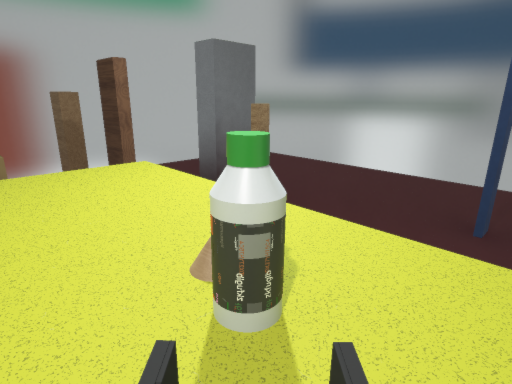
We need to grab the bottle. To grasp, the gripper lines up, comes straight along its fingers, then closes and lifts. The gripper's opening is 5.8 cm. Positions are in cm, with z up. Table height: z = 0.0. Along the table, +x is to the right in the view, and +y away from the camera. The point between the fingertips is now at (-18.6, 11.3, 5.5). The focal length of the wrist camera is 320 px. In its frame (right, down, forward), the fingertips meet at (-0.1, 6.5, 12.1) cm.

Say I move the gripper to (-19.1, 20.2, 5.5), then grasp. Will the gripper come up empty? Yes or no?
Yes

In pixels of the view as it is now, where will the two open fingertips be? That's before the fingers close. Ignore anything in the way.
(201, 254) and (291, 255)

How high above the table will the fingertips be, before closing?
5.5 cm

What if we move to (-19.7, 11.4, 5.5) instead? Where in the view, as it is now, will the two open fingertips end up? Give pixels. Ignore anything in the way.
(149, 360) and (301, 361)

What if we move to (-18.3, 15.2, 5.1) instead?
(202, 308) and (318, 309)

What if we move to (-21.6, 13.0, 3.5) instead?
(120, 370) and (249, 371)

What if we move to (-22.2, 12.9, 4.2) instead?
(103, 360) and (236, 361)

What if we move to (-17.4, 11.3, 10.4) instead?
(203, 246) and (375, 248)
